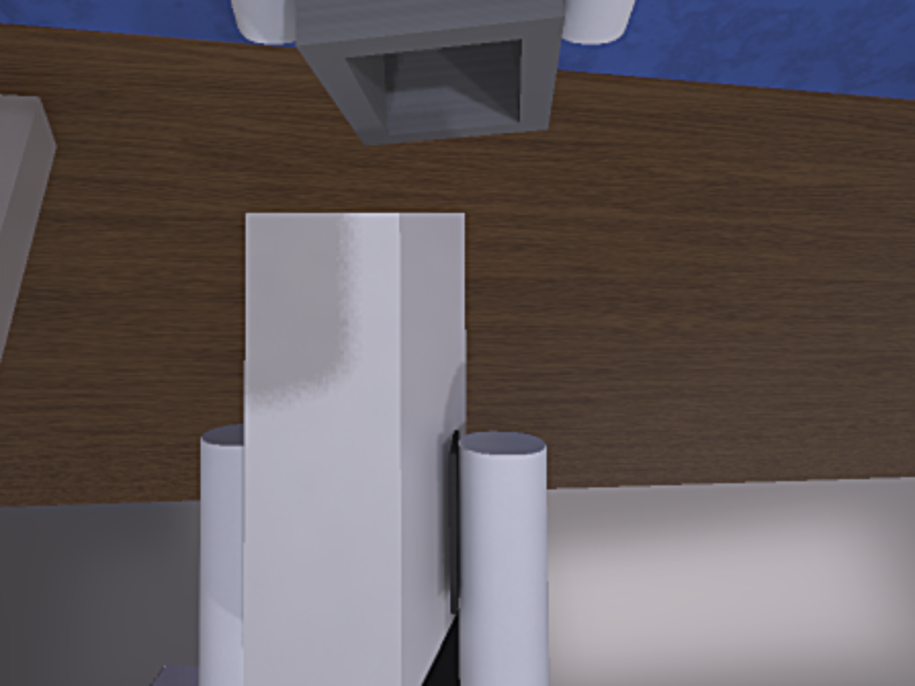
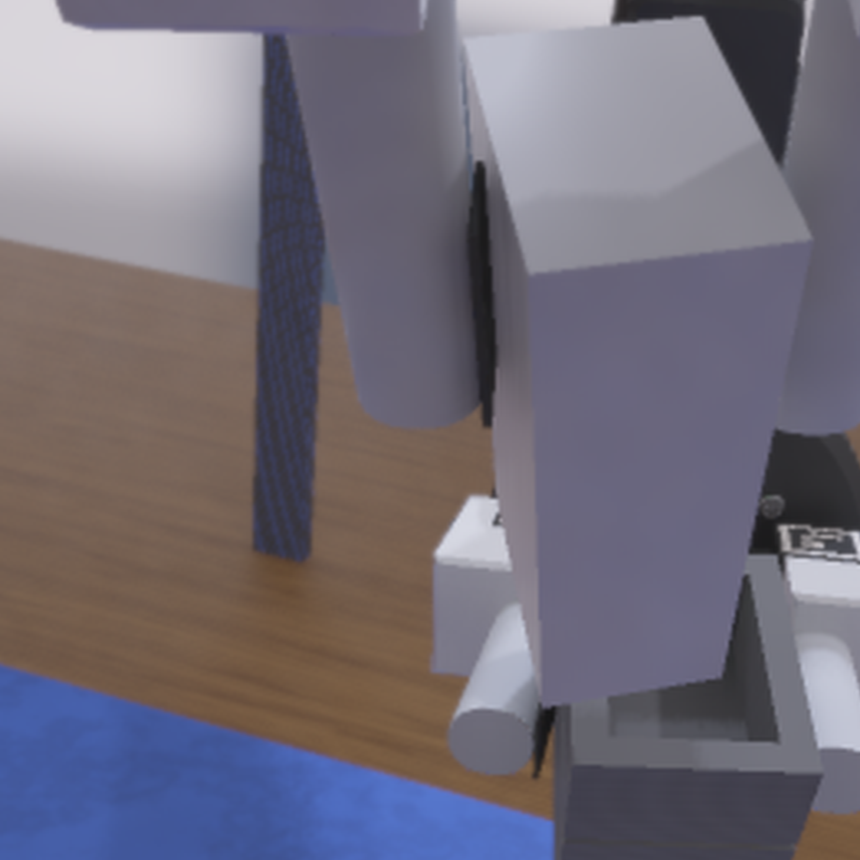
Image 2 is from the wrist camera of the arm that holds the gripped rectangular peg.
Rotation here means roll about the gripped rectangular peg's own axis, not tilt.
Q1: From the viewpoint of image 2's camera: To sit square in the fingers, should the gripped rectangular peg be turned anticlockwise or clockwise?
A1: Clockwise
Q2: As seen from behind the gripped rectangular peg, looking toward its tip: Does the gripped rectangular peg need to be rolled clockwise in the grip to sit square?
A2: Yes
